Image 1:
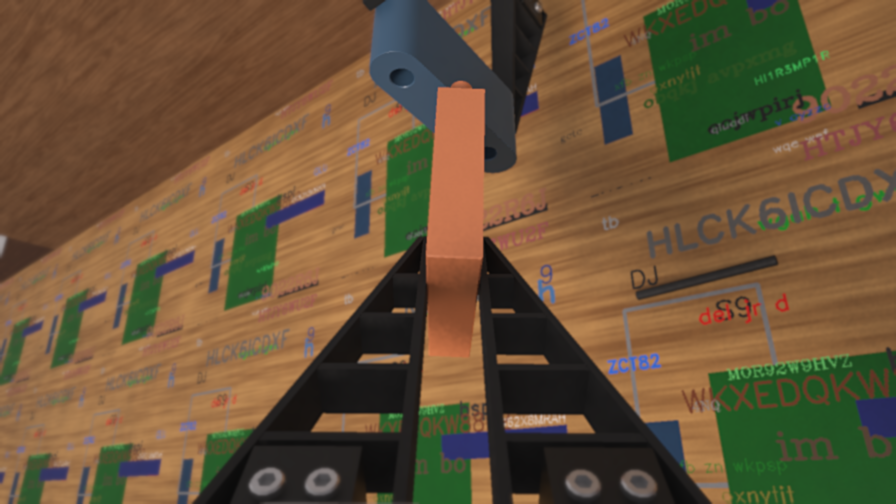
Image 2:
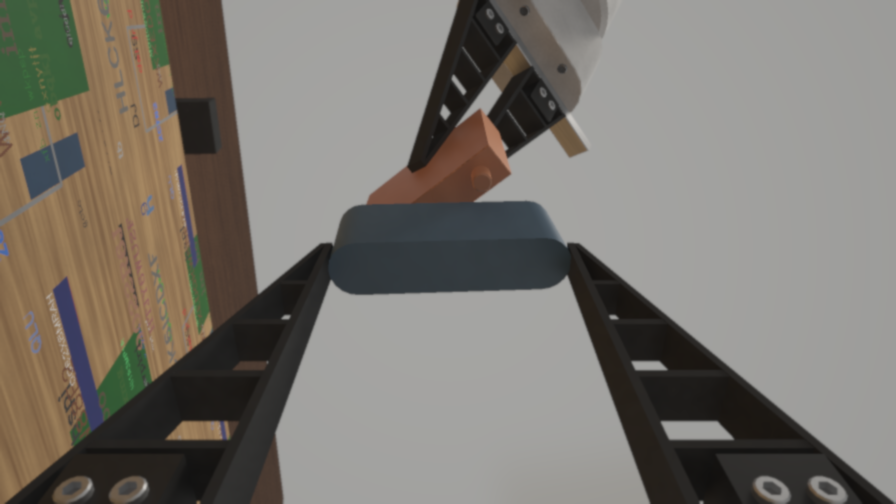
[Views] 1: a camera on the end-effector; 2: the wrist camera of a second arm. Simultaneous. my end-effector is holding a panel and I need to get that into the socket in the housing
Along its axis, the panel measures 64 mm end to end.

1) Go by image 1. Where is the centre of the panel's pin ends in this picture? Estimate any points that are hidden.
[458, 139]

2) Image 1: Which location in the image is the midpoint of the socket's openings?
[447, 119]

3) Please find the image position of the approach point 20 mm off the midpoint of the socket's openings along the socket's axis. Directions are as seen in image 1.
[447, 168]

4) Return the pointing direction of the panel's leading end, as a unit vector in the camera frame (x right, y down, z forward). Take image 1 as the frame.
[0.04, -0.85, 0.53]

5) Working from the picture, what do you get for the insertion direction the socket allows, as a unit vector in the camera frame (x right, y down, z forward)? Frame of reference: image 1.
[0.01, -0.87, 0.48]

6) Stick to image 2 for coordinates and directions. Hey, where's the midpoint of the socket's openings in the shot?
[448, 226]

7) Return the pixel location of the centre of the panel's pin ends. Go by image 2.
[427, 223]

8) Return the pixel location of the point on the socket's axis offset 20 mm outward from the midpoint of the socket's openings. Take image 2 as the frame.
[444, 204]

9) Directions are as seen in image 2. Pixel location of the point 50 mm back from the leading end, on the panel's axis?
[431, 174]

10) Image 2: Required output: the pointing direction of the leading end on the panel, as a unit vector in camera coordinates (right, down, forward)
[0.00, 0.44, -0.90]

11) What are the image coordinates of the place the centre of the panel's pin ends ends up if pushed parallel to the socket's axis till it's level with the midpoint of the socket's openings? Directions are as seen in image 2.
[428, 228]

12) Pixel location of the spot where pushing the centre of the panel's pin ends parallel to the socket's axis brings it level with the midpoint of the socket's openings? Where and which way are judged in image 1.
[458, 130]

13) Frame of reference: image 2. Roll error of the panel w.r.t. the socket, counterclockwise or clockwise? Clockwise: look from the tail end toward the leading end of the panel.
Clockwise

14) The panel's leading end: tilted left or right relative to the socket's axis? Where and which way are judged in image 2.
Left

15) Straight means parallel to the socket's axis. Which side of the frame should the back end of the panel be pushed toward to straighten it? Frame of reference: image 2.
Left

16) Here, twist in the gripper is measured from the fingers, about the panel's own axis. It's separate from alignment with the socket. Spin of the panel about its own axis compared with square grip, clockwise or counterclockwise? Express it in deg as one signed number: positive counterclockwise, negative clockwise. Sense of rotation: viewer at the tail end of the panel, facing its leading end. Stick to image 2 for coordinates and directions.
-1

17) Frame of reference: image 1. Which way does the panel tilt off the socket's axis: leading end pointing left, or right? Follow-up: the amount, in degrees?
Right, 2 degrees

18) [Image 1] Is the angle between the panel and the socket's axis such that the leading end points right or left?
Right

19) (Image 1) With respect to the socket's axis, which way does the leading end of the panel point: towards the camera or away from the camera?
Away

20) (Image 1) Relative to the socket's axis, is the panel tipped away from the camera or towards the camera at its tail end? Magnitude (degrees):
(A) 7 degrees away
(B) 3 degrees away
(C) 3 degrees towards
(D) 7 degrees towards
C
